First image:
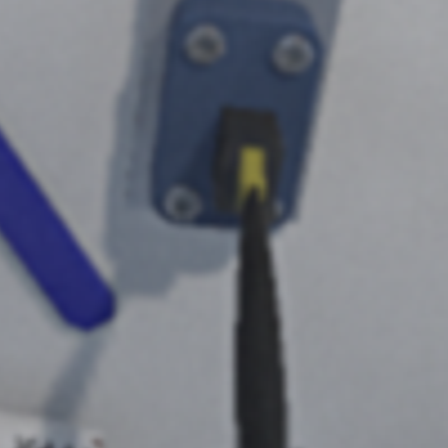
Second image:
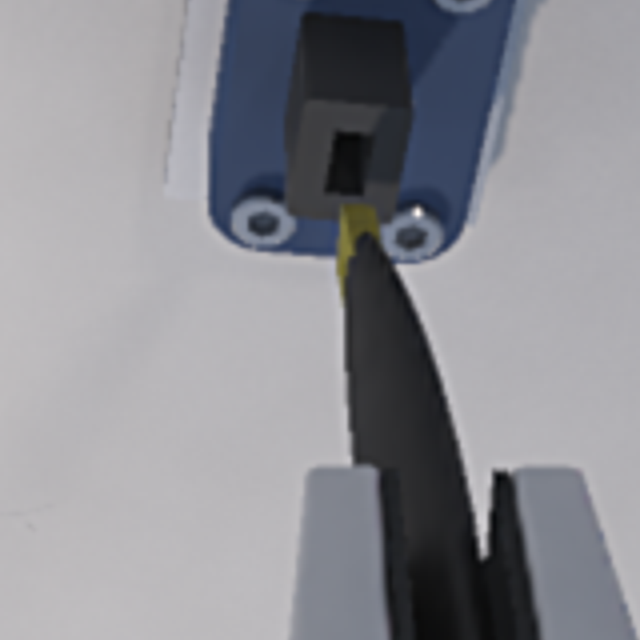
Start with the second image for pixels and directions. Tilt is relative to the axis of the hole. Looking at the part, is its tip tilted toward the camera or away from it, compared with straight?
away
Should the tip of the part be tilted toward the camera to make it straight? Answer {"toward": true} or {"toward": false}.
{"toward": true}
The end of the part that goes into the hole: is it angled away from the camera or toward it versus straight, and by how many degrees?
Away from the camera, 17°
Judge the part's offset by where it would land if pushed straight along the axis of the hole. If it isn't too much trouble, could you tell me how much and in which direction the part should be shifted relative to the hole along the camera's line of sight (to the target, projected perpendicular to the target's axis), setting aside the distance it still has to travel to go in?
5 mm toward the camera
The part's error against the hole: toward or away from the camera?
Away
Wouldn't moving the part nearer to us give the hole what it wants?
Yes
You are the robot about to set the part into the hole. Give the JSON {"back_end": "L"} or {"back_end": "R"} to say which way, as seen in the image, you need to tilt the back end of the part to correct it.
{"back_end": "L"}
